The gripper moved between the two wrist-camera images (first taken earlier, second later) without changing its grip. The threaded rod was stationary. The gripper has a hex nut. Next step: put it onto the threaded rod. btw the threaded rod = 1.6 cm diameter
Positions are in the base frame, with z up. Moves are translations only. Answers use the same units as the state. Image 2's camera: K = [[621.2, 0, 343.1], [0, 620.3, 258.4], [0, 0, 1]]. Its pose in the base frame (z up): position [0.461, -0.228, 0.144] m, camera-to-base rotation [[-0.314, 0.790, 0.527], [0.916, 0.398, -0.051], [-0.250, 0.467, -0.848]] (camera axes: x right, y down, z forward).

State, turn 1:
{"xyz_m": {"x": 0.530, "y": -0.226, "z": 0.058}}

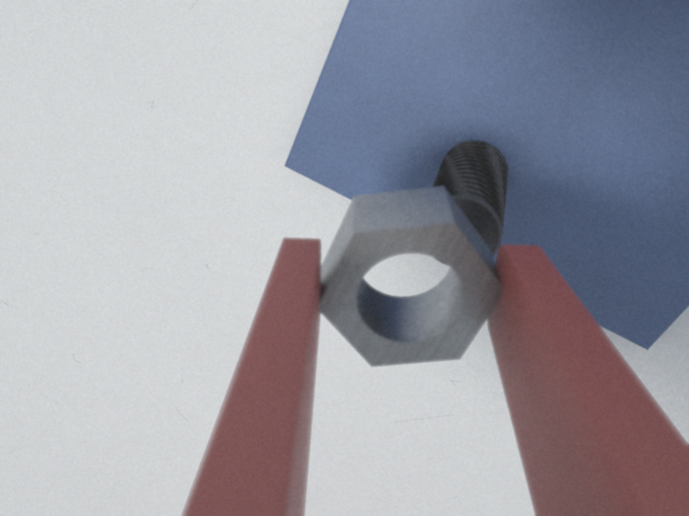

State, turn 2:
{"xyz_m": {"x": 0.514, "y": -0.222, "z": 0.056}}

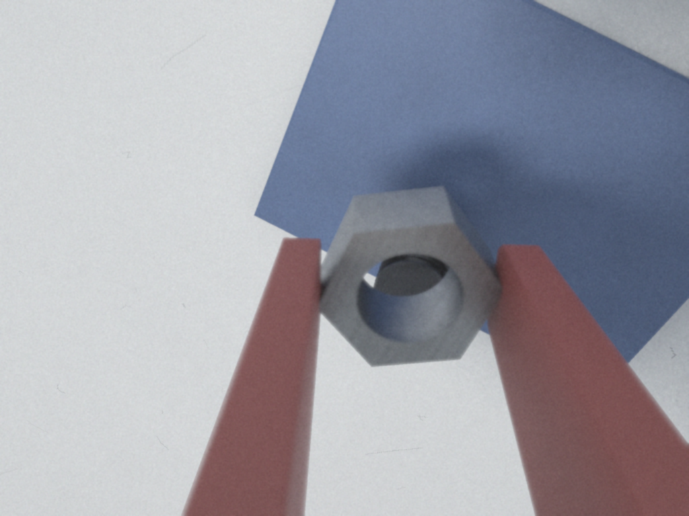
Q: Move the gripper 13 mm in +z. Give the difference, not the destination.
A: {"x": 0.000, "y": 0.000, "z": 0.013}
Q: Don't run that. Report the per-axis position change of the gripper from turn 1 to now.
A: {"x": -0.016, "y": 0.004, "z": -0.002}
